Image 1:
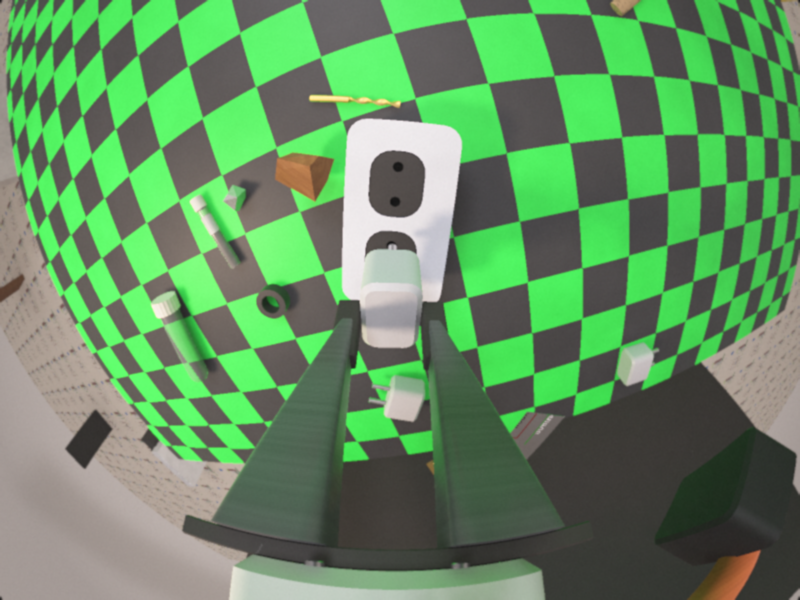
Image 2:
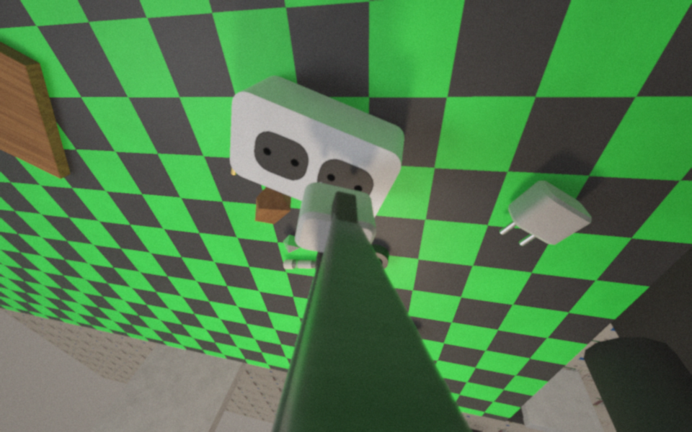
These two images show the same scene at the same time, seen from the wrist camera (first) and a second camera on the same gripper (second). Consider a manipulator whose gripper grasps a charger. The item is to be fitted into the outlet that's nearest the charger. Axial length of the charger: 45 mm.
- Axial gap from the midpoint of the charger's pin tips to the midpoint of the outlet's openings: 10.7 mm
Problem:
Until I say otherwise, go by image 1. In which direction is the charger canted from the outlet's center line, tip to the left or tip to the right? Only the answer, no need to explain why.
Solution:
Left
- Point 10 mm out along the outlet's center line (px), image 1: (389, 268)
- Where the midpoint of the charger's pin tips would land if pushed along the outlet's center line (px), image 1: (393, 255)
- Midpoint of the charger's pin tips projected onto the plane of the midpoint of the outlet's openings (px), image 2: (340, 179)
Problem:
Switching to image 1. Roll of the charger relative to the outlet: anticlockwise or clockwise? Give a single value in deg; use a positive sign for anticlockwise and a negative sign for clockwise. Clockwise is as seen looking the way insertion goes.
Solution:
3
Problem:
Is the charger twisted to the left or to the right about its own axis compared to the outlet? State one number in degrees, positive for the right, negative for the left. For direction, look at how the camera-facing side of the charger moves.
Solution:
-3
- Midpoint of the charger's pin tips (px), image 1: (392, 262)
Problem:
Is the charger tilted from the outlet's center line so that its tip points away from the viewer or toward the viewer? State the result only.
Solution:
Toward
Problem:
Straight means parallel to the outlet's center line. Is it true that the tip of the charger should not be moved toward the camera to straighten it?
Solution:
Yes
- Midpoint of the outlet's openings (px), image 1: (390, 261)
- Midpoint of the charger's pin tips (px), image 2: (336, 188)
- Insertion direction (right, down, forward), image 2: [0.22, -0.62, 0.75]
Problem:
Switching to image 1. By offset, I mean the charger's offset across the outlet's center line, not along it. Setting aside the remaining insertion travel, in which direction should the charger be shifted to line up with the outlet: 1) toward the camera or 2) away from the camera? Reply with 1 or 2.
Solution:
2
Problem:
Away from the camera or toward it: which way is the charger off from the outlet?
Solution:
toward
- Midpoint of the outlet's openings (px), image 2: (344, 183)
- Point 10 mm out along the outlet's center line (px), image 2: (341, 191)
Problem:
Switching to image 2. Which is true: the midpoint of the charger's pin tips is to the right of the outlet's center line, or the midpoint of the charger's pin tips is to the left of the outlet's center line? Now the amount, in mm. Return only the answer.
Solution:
Left, 3.7 mm
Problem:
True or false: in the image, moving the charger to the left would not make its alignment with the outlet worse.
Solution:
False
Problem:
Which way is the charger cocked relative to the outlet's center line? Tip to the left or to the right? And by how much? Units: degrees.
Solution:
Left, 13 degrees
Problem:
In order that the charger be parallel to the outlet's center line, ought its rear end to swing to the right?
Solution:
No
